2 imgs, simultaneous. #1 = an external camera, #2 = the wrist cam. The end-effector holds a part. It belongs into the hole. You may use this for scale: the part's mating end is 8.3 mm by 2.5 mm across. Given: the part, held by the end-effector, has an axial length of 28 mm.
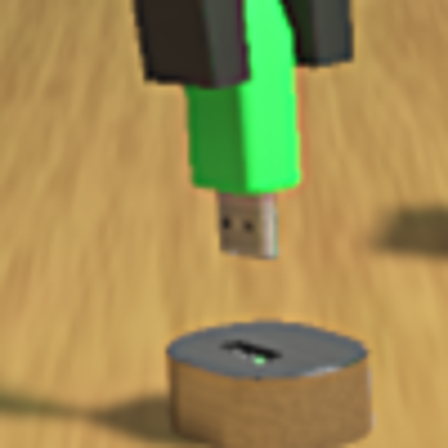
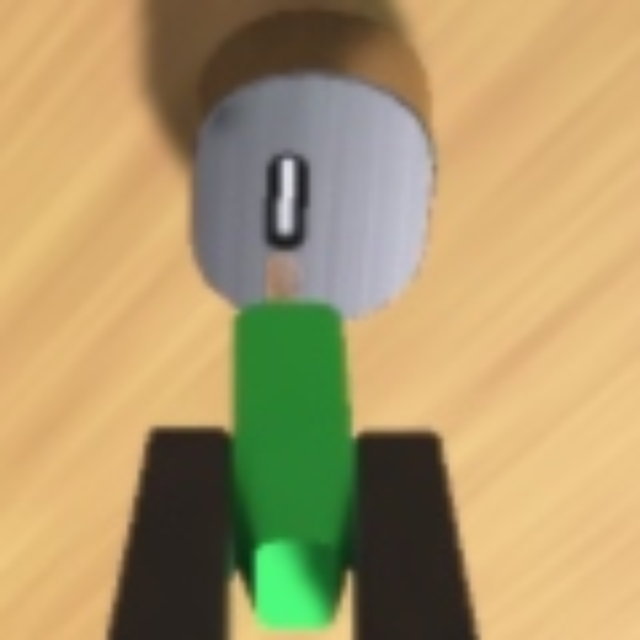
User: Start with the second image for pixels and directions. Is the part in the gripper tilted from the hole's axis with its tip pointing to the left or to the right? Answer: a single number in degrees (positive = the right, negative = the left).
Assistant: -2

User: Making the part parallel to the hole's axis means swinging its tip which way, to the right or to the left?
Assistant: Right

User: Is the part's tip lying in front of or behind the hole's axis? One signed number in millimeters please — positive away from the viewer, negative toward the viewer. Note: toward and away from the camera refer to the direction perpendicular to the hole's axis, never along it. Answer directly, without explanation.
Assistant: 0.7

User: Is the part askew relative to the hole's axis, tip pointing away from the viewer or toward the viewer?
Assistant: Away
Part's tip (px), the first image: (249, 255)
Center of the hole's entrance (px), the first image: (251, 350)
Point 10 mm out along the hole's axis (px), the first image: (245, 255)
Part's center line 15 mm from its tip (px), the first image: (240, 107)
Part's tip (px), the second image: (284, 300)
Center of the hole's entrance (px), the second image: (286, 203)
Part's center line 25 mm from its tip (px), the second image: (295, 552)
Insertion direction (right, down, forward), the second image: [0.09, -0.64, 0.76]
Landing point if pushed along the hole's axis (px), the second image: (286, 210)
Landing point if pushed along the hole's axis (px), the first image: (255, 351)
